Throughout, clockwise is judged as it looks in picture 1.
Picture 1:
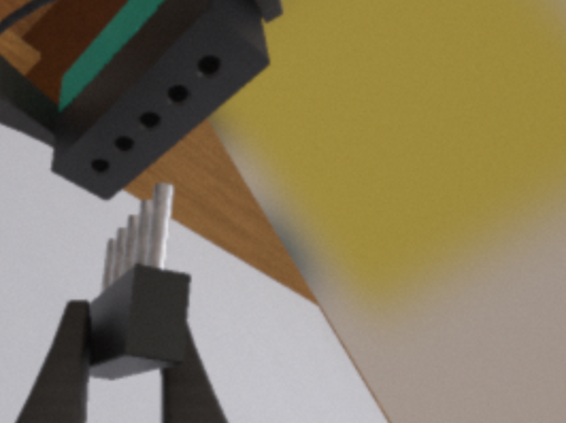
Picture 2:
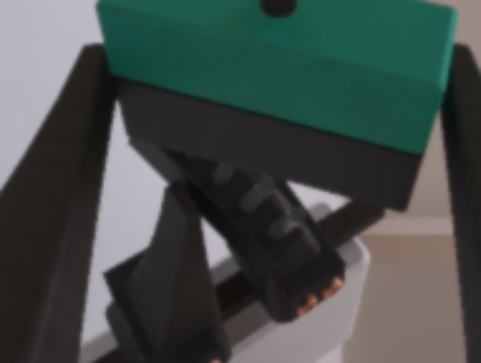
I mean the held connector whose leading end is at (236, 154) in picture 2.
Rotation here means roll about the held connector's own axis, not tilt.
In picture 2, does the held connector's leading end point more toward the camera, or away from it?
toward
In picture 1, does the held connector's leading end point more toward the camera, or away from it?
away
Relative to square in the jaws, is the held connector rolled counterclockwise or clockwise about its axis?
clockwise
